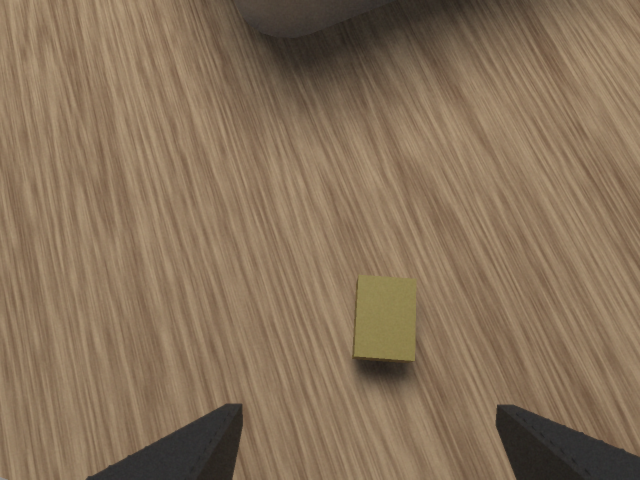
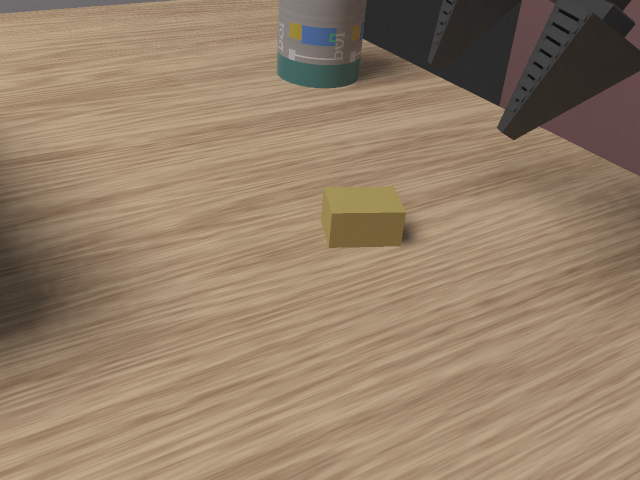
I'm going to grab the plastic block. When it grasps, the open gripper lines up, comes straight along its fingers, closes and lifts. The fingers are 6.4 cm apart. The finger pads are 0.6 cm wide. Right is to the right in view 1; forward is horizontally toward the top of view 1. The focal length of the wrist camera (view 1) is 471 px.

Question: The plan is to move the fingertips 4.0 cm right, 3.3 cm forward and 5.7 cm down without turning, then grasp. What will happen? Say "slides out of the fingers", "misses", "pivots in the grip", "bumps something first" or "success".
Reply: bumps something first

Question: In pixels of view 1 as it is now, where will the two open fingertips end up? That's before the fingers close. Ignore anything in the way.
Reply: (374, 315) and (540, 315)

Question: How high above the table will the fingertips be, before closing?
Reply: 0.8 cm

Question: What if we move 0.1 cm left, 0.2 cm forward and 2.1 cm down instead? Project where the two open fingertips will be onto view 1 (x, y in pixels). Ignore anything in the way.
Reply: (250, 404) and (467, 405)

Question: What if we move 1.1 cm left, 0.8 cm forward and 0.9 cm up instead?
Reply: (193, 379) and (459, 380)

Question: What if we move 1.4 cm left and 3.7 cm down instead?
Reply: (219, 407) and (414, 408)

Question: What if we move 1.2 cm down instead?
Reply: (250, 411) and (481, 412)

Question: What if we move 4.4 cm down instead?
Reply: (265, 406) and (452, 407)

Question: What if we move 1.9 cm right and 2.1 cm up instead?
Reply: (313, 419) and (619, 420)

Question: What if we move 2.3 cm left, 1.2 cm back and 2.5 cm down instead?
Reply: (180, 451) and (394, 452)
